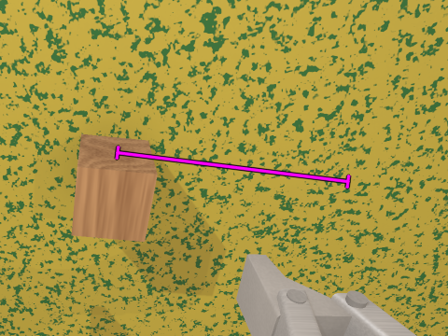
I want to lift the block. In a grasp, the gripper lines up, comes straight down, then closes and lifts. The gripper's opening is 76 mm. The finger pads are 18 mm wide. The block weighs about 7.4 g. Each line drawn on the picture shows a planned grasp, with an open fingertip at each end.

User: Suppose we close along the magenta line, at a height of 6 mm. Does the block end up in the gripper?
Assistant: No
